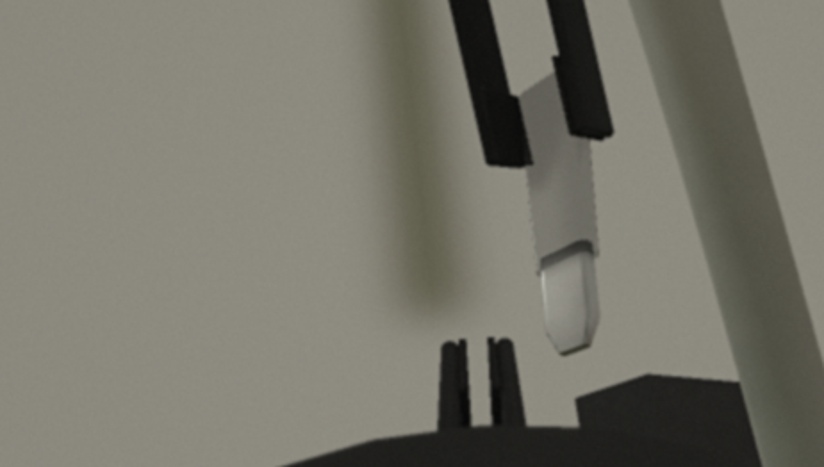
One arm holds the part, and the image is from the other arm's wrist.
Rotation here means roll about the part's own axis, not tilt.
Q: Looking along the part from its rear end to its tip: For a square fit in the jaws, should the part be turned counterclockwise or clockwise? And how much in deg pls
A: 9° counterclockwise
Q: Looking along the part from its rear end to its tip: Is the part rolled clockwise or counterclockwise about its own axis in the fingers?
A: clockwise
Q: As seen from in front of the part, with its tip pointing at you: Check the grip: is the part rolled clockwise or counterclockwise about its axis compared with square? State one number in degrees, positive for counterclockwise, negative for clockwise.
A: +9
